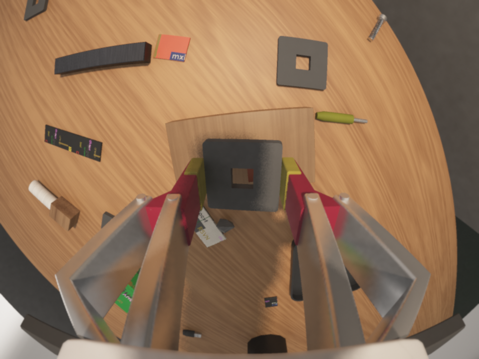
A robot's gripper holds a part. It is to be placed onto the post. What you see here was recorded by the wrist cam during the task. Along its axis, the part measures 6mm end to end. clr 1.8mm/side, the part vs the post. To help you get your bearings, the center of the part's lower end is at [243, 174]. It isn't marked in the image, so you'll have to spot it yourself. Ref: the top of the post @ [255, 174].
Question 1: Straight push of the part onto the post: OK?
No. Swing the part's back end 7 degrees right and 6 degrees closer to the camera, pivoting on its leading end. Roll it 6 degrees counterclockwise, as seen from its back end. Move the part 7.7 mm right and 3.1 mm farther from the camera. Then guide it straight on.
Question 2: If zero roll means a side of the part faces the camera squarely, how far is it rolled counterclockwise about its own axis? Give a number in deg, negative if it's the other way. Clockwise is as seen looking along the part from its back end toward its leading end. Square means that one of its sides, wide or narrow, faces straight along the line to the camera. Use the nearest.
14
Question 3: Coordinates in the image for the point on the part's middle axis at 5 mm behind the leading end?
[242, 177]
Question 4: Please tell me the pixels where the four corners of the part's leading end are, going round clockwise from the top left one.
[204, 138], [282, 140], [277, 206], [210, 203]
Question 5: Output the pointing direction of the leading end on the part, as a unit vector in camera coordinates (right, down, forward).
[0.13, -0.45, 0.88]
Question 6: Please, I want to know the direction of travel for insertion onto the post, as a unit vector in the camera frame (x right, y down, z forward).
[0.01, -0.35, 0.94]
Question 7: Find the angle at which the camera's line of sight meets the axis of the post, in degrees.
19
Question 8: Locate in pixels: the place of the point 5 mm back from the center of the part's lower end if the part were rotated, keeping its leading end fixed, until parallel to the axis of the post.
[243, 177]
